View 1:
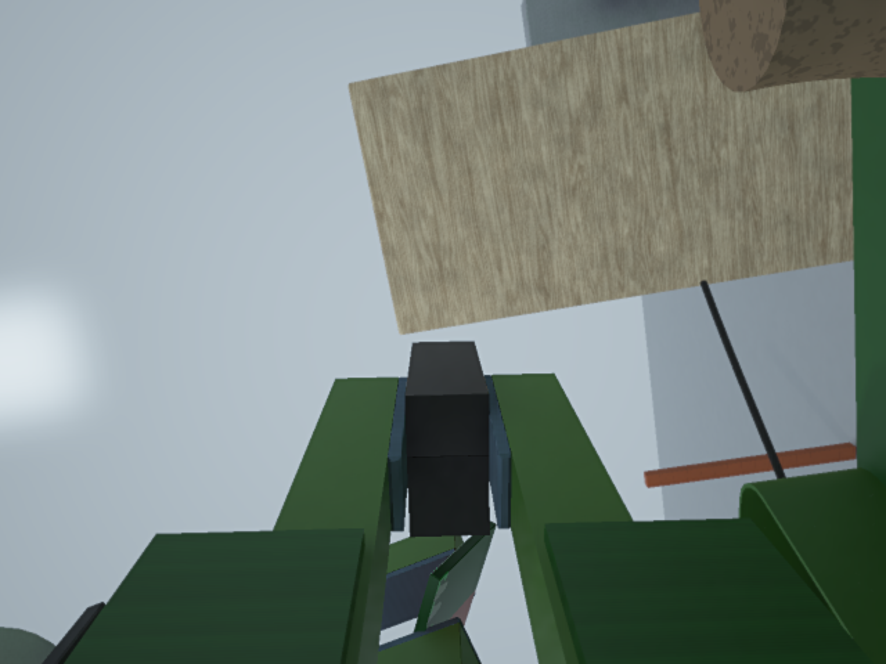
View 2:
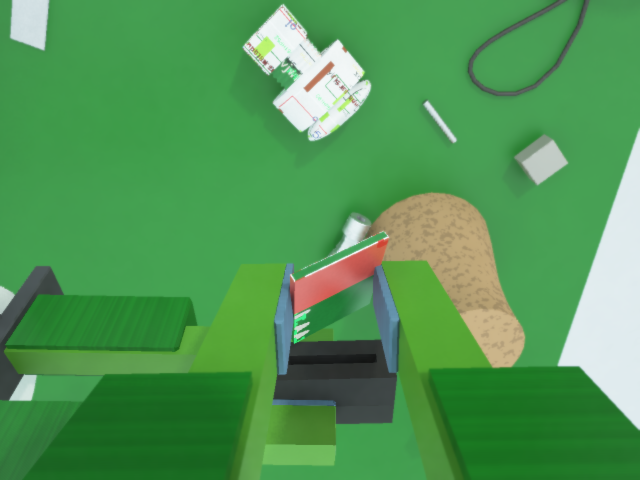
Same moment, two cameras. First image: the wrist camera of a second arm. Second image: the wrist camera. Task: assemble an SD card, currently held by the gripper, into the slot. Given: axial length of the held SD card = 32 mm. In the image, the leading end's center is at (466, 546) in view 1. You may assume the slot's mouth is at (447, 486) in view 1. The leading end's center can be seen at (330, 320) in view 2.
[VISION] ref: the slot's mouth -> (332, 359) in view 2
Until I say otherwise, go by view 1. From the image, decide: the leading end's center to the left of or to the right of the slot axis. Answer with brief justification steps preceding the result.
Leading end at (466, 546), slot at (447, 486)
Gap along the axis ≈ 12.7 mm
Pushed straight in, it lands at (465, 486)
Its miss has a component of 18.2 px right
Scale that way ≈ 5.3 px/mm
Offset = 18.2 / 5.3 = 3.4 mm
Final answer: Right

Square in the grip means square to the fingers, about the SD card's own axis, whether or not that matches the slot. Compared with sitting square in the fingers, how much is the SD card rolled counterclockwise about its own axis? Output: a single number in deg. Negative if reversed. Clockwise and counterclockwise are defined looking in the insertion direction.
+30

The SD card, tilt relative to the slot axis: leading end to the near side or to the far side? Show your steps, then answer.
Leading end at (466, 546)
10 mm back along its center line: (453, 588)
If it were straight, that would be at (466, 592)
The difference has a component of 2.7 px to the far side
At about 3.15 px/mm, that's 2.7 / 3.15 = 0.9 mm
Its back end leans asin(0.9 / 10) = 5° that way, so its leading end points to the near side
Final answer: Near side

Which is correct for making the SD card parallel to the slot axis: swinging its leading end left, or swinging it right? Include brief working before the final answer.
Leading end at (466, 546)
10 mm back along its center line: (453, 588)
If it were straight, that would be at (466, 592)
The difference has a component of 13.2 px left
At about 5.07 px/mm, that's 13.2 / 5.07 = 2.6 mm
Its back end leans asin(2.6 / 10) = 15° that way, so its leading end points right
Final answer: Left

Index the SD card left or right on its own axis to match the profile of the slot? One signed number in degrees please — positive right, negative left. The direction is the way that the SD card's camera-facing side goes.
+31
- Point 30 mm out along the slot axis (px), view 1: (450, 625)
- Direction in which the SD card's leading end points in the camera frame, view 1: [0.24, -0.92, -0.30]
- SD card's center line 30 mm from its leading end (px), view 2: (340, 259)
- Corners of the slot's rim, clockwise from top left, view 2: (289, 355), (376, 353), (377, 362), (288, 364)
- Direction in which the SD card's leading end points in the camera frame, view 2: [-0.05, 0.58, 0.81]
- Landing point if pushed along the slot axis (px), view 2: (332, 349)

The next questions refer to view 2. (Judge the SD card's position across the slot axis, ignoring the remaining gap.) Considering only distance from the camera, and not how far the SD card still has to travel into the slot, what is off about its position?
It is too far from the camera

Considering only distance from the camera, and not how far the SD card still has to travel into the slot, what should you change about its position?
Move it closer to the camera
